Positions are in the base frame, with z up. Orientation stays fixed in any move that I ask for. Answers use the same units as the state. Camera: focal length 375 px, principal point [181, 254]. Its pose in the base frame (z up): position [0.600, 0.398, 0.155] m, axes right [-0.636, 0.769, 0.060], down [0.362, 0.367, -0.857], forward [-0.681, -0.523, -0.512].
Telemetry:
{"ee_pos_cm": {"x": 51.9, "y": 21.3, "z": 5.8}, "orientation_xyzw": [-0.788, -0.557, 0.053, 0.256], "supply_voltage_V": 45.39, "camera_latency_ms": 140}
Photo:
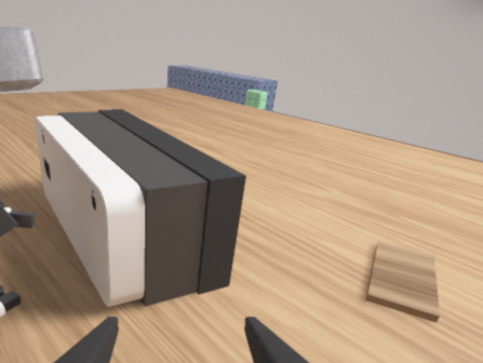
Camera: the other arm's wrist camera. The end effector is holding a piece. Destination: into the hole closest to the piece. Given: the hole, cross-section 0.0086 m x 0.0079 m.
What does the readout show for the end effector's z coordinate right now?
5.8 cm
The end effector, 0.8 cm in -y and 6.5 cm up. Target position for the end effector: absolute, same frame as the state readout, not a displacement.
{"x": 51.9, "y": 20.5, "z": 12.3}
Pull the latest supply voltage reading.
45.39 V
